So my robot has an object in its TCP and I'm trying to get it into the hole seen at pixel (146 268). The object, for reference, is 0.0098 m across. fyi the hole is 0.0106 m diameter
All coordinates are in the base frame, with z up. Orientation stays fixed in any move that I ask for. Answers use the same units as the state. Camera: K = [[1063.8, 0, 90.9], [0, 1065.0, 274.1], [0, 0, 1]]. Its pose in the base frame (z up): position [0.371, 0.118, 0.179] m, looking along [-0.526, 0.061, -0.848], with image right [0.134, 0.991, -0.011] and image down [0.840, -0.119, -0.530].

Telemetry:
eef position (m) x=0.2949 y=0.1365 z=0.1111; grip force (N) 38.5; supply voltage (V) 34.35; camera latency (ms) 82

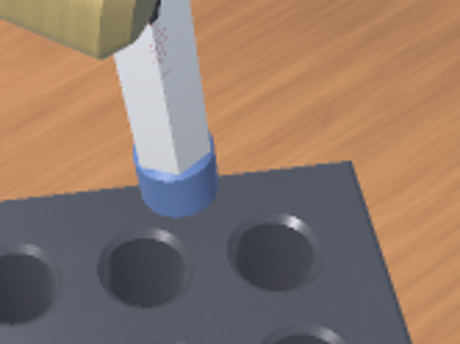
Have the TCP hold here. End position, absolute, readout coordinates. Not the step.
x=0.2949 y=0.1365 z=0.1111
